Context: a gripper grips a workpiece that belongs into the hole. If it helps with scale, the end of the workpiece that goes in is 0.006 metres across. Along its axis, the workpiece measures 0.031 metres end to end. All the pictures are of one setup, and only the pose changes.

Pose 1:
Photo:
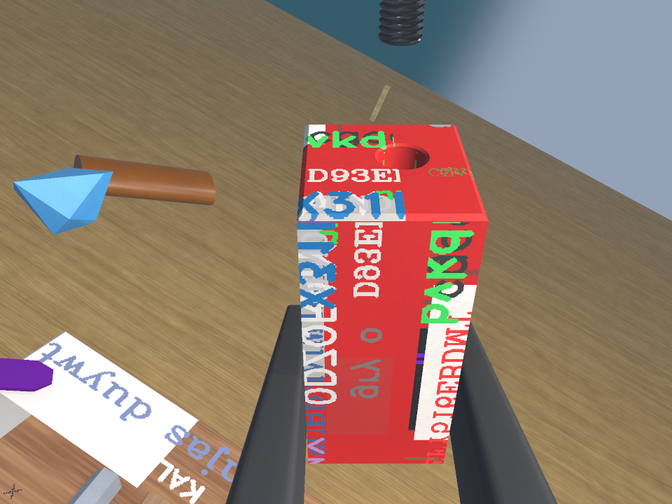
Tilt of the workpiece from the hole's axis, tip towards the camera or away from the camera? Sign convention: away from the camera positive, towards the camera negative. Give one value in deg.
-1

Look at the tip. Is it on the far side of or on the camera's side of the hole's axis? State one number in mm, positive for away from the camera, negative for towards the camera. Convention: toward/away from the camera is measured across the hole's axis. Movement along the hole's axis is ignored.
8.7

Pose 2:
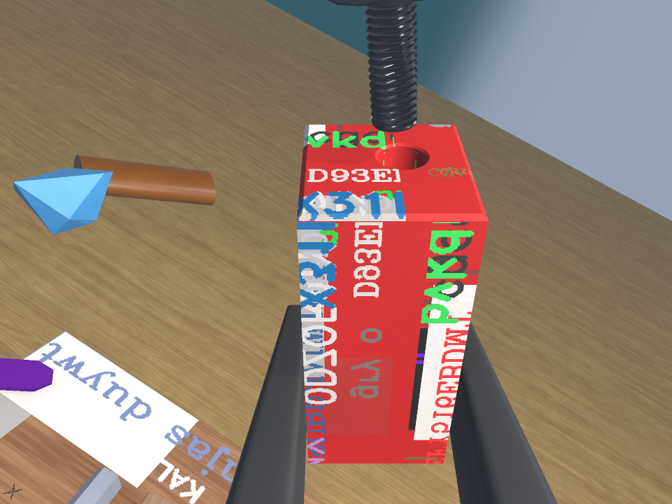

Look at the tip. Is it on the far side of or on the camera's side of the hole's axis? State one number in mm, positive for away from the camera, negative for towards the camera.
-0.4

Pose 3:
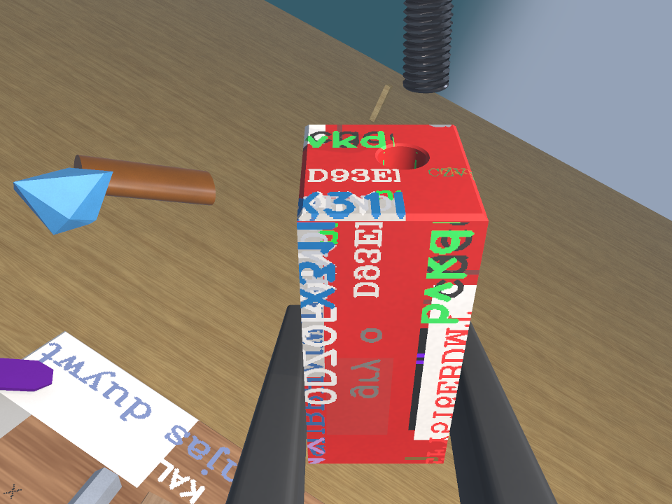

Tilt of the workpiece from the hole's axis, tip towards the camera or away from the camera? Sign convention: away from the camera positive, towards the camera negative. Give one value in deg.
-4

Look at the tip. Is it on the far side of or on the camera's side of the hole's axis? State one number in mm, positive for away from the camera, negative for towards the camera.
2.4
